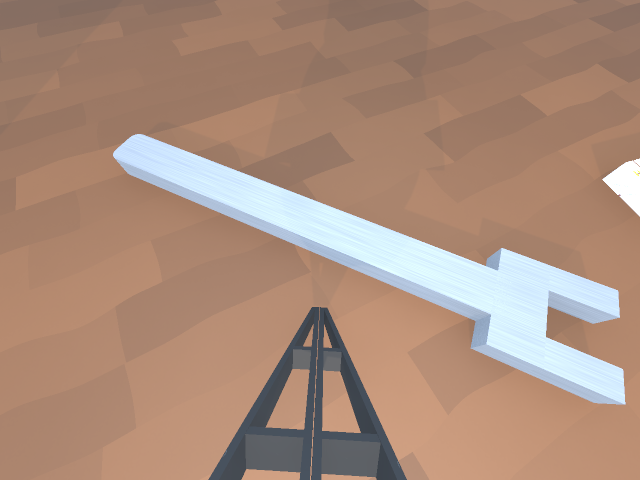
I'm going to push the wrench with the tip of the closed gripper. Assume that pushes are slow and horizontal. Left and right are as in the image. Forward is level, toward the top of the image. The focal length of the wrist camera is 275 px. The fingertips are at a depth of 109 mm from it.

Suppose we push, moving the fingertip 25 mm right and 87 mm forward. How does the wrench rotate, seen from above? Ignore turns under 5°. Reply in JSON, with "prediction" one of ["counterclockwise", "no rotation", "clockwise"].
{"prediction": "clockwise"}
